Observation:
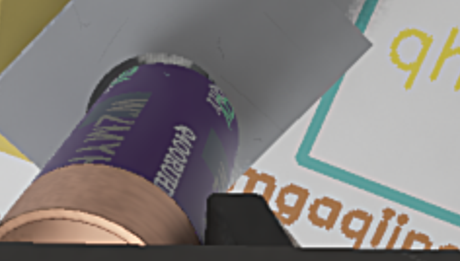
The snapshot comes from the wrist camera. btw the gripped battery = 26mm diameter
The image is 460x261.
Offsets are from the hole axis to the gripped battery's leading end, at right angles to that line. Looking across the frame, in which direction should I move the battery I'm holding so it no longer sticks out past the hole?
To the left.
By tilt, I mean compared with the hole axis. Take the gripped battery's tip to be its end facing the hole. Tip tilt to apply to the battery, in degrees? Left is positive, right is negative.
+18.5°
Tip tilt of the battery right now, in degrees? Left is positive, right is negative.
-18.5°
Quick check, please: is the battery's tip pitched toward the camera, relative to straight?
Yes
